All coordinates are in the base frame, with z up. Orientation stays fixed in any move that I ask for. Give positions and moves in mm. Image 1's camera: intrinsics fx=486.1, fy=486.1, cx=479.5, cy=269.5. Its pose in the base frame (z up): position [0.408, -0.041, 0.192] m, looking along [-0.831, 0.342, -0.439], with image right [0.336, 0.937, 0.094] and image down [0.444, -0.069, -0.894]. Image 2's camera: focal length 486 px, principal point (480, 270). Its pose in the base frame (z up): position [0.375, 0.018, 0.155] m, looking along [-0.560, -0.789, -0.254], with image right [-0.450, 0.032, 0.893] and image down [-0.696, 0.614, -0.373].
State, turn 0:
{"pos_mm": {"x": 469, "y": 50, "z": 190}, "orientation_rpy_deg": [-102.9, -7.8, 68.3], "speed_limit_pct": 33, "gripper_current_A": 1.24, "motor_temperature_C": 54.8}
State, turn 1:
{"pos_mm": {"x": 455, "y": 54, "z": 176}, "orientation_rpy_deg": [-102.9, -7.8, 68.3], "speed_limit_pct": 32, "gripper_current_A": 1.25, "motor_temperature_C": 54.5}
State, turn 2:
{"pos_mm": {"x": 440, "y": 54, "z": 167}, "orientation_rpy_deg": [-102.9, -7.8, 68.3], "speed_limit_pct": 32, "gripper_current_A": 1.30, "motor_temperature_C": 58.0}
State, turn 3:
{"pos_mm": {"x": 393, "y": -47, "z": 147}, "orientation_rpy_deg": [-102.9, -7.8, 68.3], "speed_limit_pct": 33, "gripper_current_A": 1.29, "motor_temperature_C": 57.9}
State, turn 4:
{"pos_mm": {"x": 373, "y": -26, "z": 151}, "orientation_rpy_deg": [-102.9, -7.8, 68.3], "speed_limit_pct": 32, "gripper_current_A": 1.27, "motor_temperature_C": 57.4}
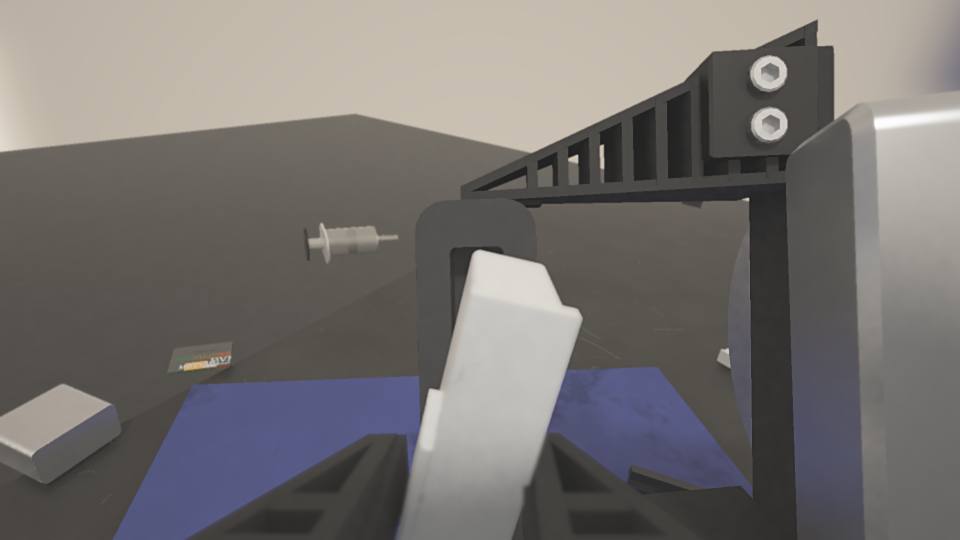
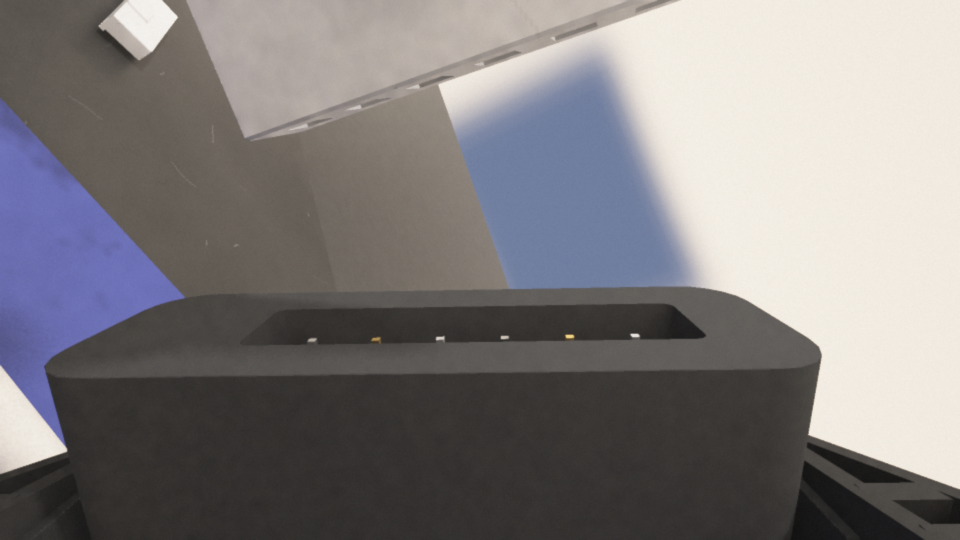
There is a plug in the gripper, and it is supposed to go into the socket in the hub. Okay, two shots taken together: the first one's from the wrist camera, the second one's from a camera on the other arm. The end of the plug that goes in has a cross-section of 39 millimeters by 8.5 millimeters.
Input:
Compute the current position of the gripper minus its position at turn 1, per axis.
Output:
{"x": -82, "y": -80, "z": -25}
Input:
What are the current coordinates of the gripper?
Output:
{"x": 373, "y": -26, "z": 151}
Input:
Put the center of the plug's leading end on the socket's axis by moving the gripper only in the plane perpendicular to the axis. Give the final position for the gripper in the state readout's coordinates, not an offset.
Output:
{"x": 373, "y": -26, "z": 151}
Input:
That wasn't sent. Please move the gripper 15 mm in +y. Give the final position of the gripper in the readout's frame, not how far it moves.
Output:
{"x": 373, "y": -11, "z": 151}
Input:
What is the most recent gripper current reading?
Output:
1.27 A
